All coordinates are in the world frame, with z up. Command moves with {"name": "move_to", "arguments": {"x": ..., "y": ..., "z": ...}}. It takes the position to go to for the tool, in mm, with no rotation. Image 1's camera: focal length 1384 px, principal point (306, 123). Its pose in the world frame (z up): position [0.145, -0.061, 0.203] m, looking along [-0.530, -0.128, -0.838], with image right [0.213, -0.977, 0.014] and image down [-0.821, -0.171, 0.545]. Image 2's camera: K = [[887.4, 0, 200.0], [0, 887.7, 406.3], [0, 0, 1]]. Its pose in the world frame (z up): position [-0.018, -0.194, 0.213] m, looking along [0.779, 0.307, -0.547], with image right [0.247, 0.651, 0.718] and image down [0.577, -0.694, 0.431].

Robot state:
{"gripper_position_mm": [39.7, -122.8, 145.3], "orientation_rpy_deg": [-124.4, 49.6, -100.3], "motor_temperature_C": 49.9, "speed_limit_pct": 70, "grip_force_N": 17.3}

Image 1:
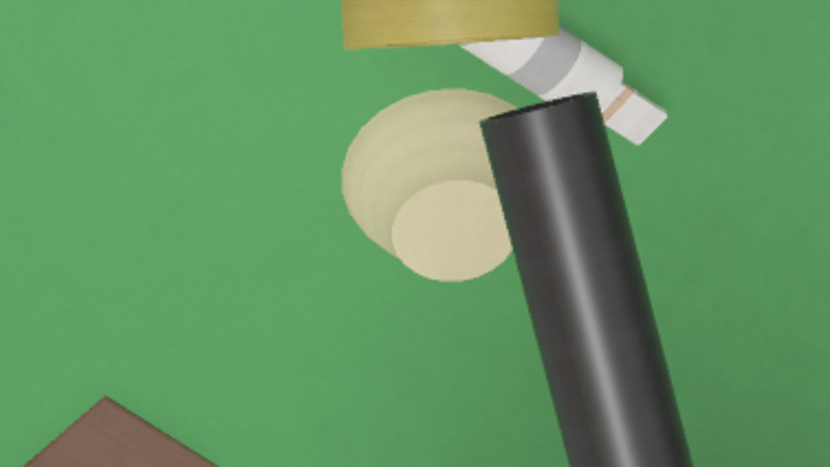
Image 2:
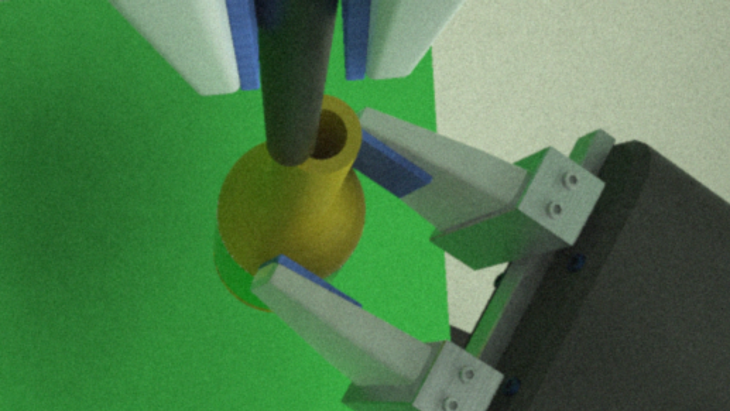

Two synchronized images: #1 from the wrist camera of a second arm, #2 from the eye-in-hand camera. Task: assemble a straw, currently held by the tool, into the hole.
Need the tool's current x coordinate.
39.7 mm

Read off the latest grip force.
17.3 N
